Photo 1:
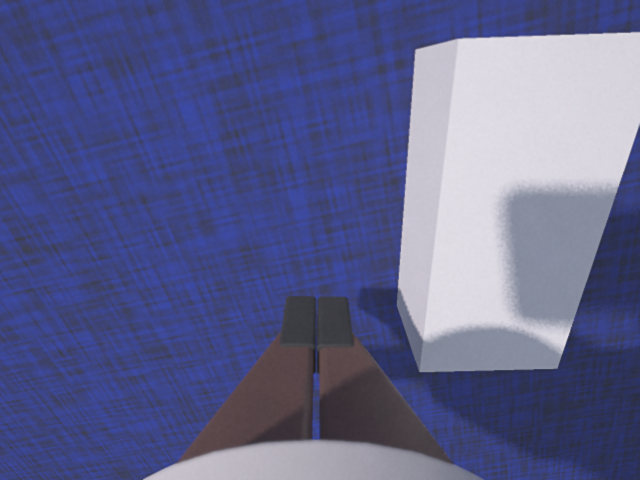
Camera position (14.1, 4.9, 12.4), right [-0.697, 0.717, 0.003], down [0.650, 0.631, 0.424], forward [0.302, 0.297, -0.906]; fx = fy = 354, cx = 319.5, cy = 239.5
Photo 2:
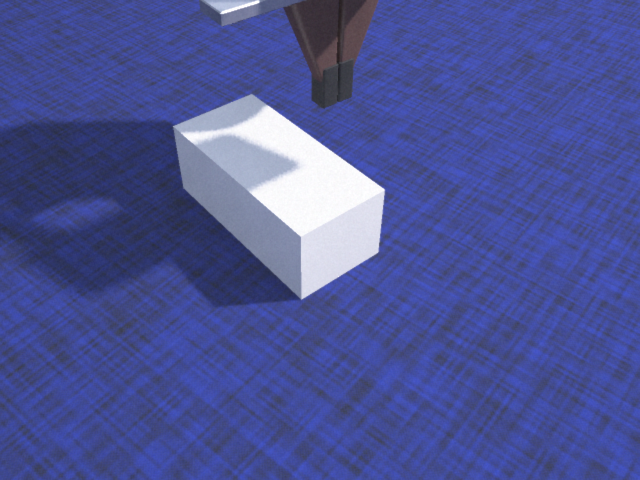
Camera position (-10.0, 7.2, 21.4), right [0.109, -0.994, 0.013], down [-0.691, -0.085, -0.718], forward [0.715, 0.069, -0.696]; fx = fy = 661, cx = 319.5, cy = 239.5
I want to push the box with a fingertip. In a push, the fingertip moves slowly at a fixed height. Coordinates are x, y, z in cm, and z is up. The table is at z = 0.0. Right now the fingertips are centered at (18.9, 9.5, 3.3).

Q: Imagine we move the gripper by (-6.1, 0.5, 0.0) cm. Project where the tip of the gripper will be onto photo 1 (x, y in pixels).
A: (490, 182)

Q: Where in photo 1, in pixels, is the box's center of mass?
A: (488, 213)

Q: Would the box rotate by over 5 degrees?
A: Yes
